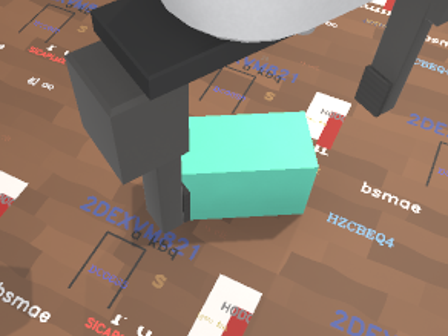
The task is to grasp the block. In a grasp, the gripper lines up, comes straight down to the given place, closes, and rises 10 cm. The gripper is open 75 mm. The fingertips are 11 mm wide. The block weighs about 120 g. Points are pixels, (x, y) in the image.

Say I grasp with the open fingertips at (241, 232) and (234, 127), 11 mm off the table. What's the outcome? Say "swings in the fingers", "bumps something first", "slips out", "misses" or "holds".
holds
